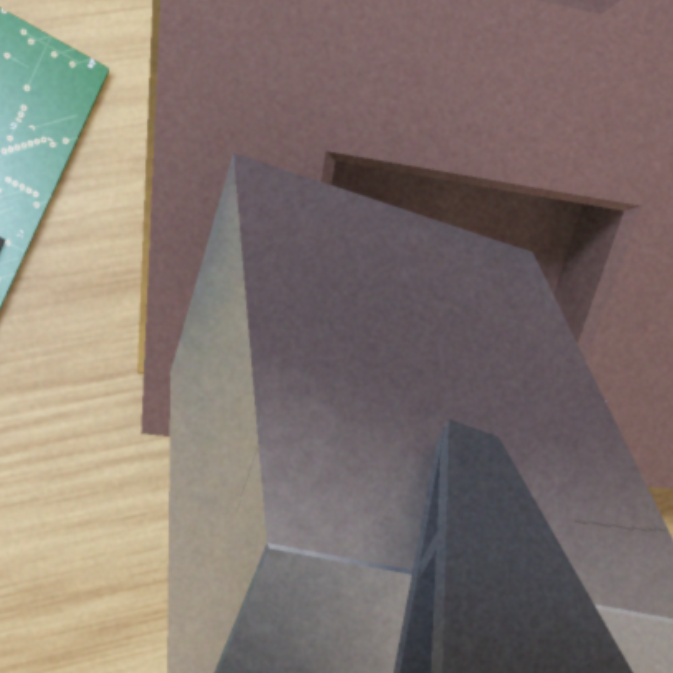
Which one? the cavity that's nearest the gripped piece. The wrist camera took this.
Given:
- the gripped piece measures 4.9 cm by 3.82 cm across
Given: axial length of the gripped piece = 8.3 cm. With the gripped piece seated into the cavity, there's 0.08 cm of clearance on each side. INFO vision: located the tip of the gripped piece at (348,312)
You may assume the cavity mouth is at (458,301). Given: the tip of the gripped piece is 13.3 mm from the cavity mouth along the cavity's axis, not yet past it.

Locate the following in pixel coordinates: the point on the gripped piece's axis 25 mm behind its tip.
(368,401)
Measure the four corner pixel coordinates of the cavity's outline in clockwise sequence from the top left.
(336,165), (627,215), (558,411), (301,380)
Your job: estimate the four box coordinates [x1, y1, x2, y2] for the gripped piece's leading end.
[170, 151, 532, 436]
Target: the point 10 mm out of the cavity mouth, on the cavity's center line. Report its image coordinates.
(467,328)
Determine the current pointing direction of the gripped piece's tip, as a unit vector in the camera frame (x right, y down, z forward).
[-0.16, -0.70, 0.69]
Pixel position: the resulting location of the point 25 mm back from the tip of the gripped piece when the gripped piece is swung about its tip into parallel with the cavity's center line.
(361,395)
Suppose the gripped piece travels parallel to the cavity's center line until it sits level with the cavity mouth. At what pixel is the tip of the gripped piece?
(342,275)
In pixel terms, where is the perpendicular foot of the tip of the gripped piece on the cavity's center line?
(470,338)
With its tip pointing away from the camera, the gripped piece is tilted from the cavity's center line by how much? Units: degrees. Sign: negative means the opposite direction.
-3.1
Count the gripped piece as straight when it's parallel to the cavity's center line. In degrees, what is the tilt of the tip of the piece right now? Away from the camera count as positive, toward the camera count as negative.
-3.1°
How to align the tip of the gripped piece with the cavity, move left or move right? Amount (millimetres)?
19 mm right
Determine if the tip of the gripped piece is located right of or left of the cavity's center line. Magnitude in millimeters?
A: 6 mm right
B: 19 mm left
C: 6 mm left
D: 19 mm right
B
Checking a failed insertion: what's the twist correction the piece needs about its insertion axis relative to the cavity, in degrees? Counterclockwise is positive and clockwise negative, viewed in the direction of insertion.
10.1°
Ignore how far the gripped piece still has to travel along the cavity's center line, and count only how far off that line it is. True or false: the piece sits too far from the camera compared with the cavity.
False
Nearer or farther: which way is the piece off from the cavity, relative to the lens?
Nearer
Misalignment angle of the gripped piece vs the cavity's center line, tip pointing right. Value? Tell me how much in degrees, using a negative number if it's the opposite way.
-1.4
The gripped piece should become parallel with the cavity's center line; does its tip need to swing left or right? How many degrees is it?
1.4° right
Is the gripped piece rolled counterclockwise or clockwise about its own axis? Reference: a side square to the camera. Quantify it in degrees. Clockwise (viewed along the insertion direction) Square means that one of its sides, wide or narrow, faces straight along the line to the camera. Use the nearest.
30.8° clockwise
